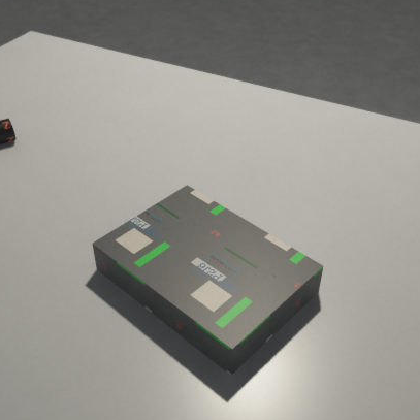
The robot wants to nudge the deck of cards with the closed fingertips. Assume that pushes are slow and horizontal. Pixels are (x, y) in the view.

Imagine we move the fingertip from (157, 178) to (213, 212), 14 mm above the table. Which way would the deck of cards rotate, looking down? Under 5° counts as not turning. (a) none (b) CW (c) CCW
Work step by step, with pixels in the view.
In the view, it goes mostly right.
The center of mass is at (206, 267). Projected to the push's height, it's at (206, 262).
The push's line passes above the center of mass.
Pushing right, above the center of mass, turns it clockwise.
Answer: b
